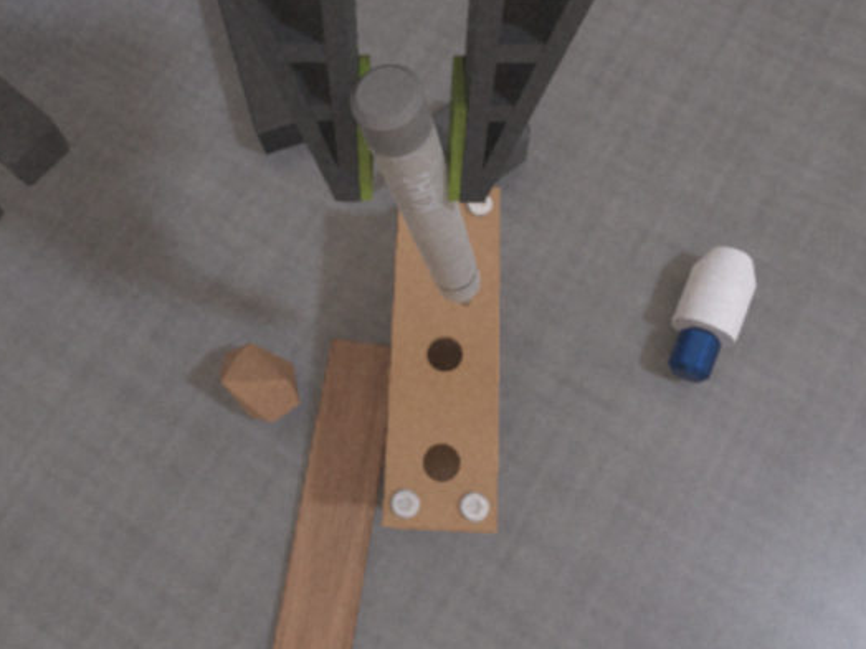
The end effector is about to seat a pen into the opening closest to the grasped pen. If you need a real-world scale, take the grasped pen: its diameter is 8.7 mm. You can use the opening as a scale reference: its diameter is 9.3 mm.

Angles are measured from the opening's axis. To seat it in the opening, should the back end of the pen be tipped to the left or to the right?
right

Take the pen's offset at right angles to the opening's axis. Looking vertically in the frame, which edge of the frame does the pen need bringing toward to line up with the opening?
The bottom edge

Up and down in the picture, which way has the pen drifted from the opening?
Up

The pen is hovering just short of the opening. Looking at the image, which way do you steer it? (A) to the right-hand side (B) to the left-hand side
B
